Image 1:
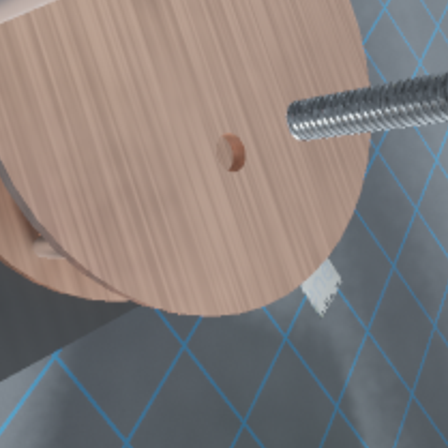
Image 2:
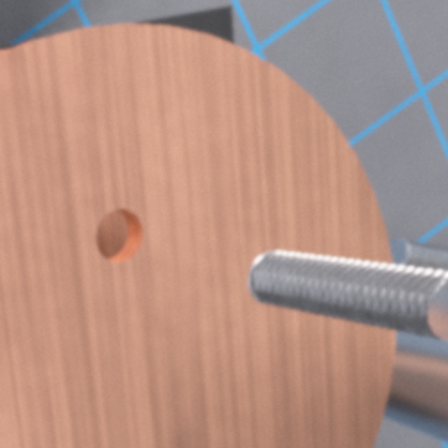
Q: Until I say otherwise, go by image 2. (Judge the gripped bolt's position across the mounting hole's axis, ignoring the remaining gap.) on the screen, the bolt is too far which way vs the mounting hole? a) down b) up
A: a
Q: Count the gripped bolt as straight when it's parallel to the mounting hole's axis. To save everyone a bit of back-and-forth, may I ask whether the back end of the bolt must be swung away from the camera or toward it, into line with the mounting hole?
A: Away
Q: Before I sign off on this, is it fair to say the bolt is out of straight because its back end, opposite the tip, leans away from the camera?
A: No
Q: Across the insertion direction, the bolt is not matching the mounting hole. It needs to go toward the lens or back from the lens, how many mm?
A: Toward the lens, 8.1 mm.
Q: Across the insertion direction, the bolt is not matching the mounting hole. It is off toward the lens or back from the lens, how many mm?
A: Back from the lens, 8.1 mm.
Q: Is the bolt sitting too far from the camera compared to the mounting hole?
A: Yes
